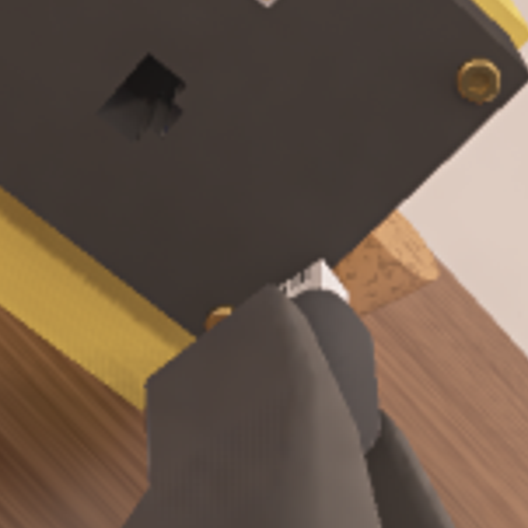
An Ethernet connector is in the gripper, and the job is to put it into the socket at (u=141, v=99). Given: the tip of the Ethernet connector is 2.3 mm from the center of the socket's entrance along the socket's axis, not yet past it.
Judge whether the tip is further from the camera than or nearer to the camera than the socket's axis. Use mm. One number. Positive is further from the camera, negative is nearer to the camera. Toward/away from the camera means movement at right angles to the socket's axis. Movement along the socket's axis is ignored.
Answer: 24

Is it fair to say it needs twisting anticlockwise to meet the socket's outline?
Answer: Yes

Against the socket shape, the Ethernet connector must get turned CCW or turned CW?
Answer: CCW

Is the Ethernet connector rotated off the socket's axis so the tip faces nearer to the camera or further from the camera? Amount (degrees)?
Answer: further, 4°

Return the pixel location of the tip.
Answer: (302,296)

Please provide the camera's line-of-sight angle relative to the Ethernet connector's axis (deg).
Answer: 27°

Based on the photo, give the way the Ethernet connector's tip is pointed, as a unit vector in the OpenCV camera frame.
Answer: [0.20, -0.41, 0.89]

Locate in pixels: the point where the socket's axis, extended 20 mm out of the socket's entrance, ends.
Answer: (116,156)

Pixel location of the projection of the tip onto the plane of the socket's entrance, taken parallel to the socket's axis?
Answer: (302,288)

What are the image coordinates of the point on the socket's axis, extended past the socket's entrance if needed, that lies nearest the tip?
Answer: (138,105)

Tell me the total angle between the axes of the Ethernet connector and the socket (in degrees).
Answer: 4°
